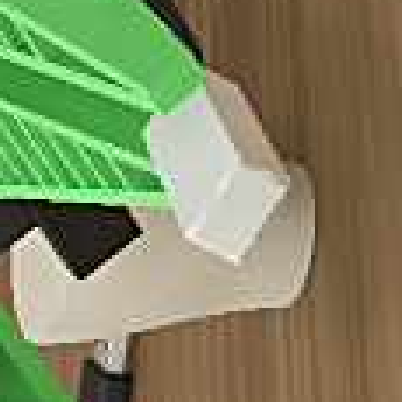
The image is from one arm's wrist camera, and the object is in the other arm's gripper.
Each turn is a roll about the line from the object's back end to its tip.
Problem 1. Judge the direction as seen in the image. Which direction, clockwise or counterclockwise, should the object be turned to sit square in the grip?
Clockwise
